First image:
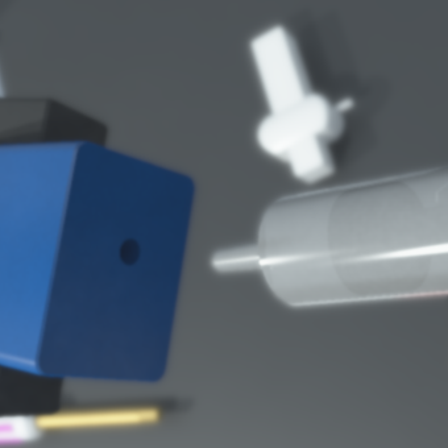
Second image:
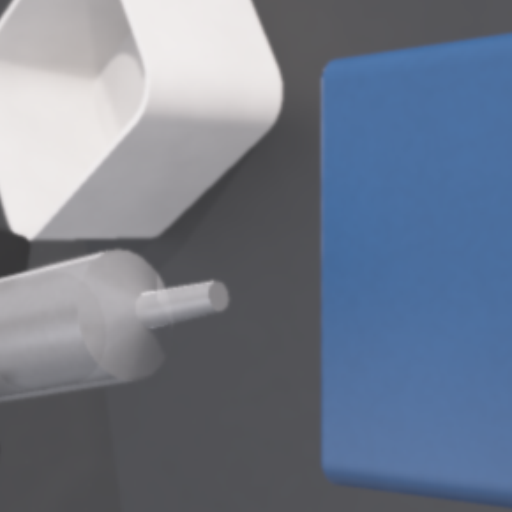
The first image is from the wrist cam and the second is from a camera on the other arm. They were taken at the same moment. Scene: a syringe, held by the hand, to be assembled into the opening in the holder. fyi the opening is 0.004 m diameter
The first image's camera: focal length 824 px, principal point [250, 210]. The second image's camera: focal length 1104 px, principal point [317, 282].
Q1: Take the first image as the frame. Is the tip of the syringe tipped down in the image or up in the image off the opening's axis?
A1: down
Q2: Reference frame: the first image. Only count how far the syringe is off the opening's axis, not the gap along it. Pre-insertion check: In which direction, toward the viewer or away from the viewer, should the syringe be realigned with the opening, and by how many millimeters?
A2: Away from the viewer, 2 mm
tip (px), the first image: [220, 260]
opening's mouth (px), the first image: [130, 252]
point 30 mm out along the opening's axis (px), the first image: [290, 266]
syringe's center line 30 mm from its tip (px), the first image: [424, 233]
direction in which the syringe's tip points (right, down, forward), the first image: [-0.75, 0.14, 0.64]
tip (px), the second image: [218, 296]
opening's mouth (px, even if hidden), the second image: [409, 301]
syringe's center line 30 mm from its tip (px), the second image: [12, 338]
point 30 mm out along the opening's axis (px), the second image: [159, 298]
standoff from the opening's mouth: 20 mm
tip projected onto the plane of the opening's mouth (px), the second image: [396, 298]
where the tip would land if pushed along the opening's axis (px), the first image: [119, 251]
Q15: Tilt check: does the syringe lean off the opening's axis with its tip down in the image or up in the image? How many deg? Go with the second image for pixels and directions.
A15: up, 9 deg
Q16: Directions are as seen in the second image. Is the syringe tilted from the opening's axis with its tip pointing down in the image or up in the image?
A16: up
